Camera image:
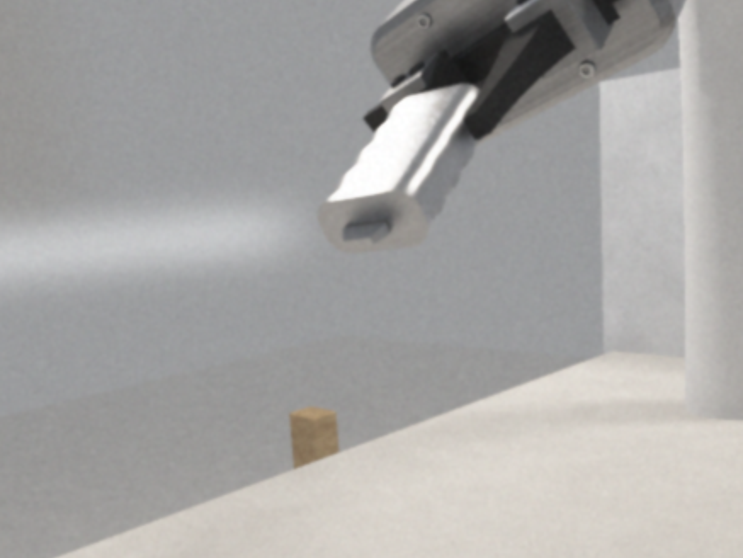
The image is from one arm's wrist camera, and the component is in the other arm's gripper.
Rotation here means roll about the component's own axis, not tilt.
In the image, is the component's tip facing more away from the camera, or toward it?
Toward
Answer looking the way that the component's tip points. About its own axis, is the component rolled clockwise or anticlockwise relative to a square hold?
Anticlockwise
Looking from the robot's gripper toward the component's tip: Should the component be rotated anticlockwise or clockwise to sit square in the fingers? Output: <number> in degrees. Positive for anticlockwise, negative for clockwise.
-17
